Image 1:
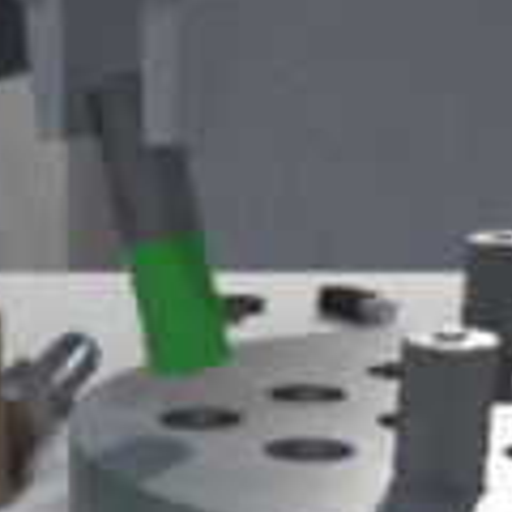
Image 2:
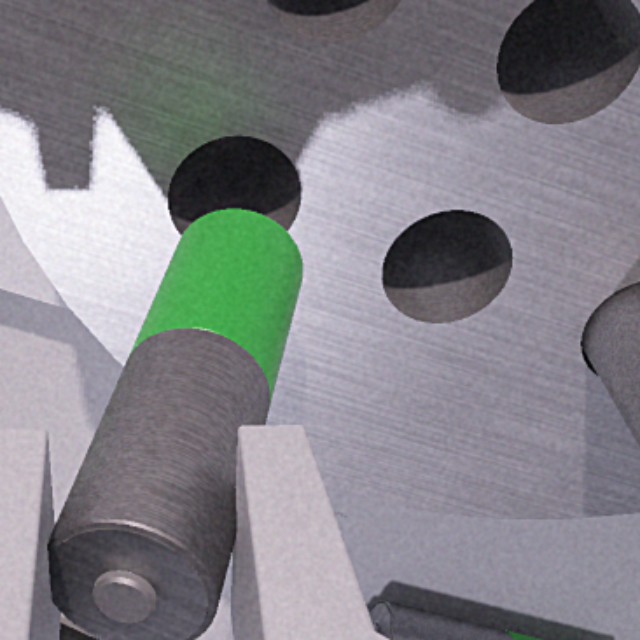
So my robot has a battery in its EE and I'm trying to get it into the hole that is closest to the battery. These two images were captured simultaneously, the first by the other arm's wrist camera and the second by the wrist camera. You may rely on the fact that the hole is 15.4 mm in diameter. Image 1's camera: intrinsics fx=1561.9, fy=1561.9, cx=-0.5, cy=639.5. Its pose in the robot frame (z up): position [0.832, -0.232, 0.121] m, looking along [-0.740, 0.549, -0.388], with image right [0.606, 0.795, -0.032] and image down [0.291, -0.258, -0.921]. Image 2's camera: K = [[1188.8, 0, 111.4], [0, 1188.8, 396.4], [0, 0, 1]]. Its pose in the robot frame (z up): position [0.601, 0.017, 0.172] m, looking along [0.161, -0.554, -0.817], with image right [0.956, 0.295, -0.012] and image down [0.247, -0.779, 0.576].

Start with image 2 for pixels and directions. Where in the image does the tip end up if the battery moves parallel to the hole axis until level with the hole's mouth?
(232,224)
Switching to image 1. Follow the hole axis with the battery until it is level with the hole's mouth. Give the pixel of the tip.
(191,422)
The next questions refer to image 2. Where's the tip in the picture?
(238,265)
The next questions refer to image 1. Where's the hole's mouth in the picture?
(200,418)
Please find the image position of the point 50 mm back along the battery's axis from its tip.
(127,80)
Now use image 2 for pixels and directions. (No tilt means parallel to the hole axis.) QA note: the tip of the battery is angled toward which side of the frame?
Right
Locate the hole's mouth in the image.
(234,198)
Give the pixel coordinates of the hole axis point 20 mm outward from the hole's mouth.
(248,285)
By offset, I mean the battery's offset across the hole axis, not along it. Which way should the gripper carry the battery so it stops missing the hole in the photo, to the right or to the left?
It should carry it to the right.
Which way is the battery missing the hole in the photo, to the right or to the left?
It's missing it to the left.
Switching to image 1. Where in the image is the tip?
(192,368)
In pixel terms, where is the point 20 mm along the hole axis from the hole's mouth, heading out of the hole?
(202,308)
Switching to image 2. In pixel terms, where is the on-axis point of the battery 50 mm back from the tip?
(126,591)
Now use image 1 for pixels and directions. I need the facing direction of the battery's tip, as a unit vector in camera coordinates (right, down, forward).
[0.26, 0.93, 0.27]
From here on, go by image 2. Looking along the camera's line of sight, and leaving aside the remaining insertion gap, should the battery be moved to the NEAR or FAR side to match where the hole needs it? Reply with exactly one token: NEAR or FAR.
NEAR
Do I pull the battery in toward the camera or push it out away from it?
Pull it in toward the camera, 3.2 mm.
